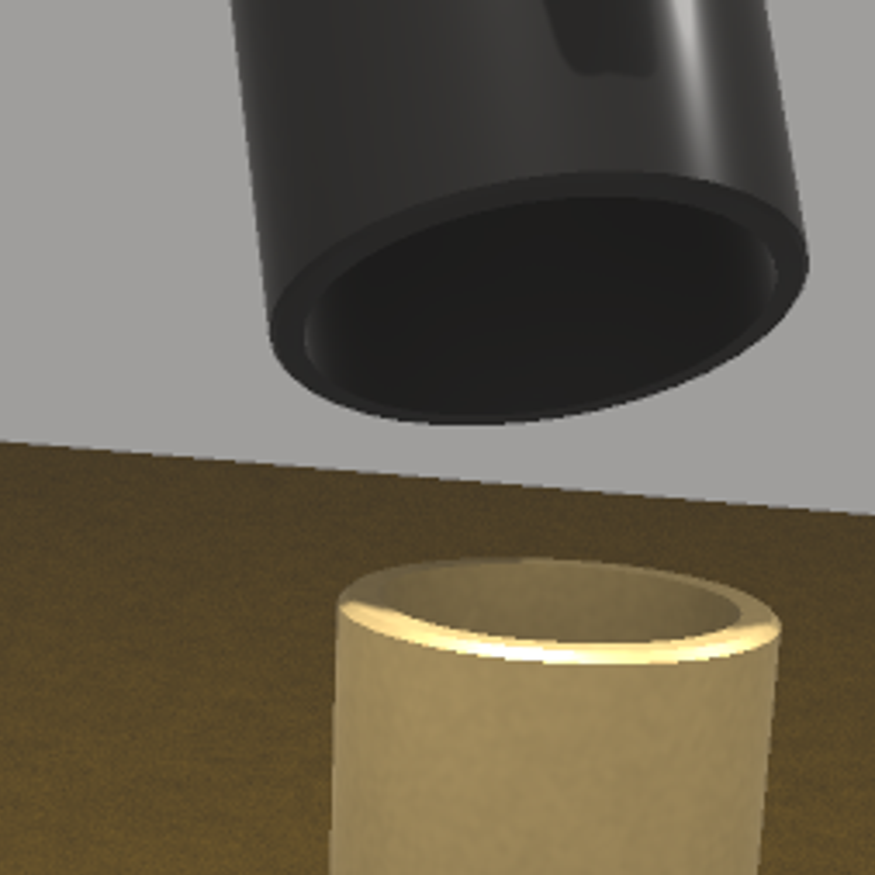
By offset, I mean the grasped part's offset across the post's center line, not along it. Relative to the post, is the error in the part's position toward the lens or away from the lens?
Away from the lens

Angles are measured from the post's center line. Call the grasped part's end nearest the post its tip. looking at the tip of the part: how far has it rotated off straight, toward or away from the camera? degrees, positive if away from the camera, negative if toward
-30°

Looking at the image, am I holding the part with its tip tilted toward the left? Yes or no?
No

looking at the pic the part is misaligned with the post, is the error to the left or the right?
to the left
